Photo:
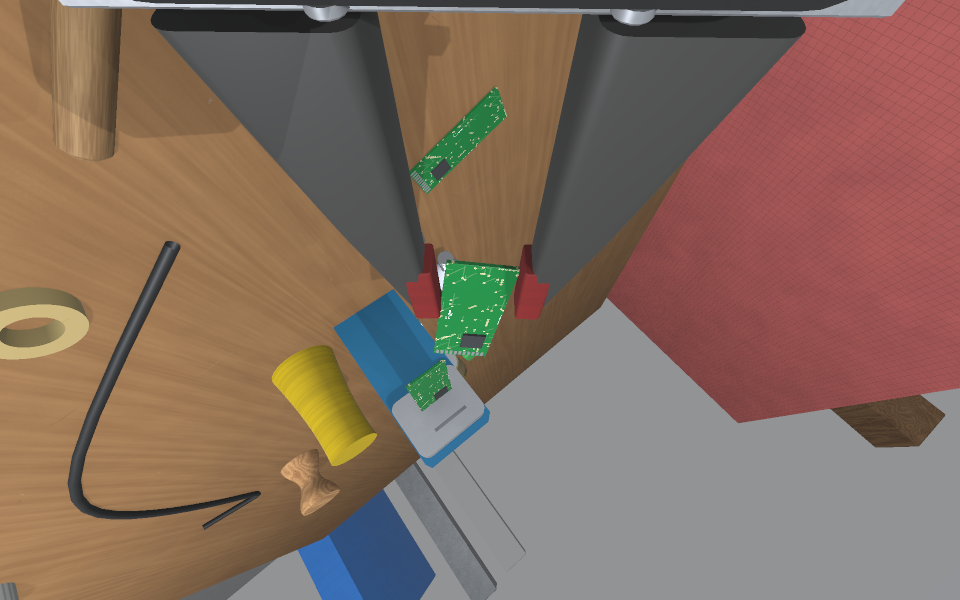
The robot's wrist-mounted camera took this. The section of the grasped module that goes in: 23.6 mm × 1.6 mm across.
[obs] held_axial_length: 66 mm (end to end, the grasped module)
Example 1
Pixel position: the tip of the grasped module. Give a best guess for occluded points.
(459, 353)

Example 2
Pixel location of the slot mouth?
(450, 418)

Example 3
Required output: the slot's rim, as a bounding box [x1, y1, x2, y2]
[434, 404, 467, 432]

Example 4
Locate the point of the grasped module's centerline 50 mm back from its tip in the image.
(476, 293)

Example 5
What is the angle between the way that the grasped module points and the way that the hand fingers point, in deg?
10.9 degrees

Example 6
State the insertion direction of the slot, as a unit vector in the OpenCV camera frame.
[-0.01, 0.44, 0.90]

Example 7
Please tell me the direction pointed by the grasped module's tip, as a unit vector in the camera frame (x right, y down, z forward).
[-0.16, 0.54, 0.83]

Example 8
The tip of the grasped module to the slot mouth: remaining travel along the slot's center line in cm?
Can't tell exactly from nearly end-on: roughly 8 to 10.6 cm. A side view would settle it.

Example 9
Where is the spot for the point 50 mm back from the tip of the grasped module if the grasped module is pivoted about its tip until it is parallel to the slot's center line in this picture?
(454, 306)

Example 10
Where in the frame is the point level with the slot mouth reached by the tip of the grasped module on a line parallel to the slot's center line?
(464, 394)

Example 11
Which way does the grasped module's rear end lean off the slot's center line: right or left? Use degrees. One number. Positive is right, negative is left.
+8.7

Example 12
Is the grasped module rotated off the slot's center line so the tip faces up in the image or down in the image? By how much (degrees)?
down, 6.5 degrees

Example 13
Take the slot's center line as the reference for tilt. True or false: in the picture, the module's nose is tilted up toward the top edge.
False

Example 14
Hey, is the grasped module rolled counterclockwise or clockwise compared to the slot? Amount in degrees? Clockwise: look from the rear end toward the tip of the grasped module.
clockwise, 38.7 degrees

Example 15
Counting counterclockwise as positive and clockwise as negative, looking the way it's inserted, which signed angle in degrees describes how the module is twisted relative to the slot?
-38.7°

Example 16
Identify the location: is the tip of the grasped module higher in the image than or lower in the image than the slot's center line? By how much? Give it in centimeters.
higher, 1.5 cm
